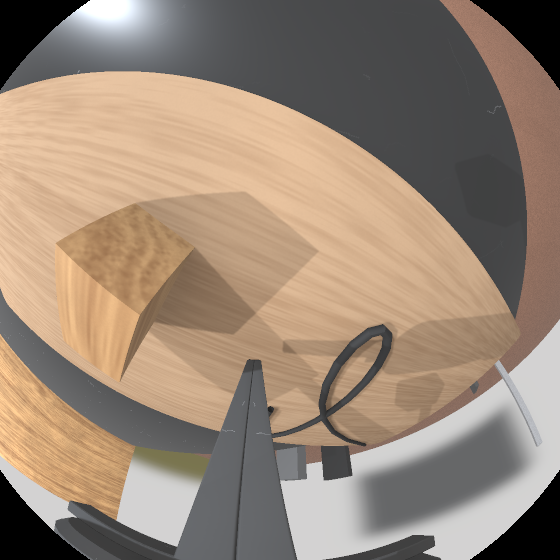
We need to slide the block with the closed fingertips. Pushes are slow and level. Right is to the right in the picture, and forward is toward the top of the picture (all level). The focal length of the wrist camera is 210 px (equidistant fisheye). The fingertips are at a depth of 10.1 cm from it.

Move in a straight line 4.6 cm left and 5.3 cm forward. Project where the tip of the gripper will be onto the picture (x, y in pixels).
[138, 275]

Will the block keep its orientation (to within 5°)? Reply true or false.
false

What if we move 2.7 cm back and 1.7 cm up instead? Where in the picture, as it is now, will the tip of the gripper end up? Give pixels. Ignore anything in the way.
[256, 414]
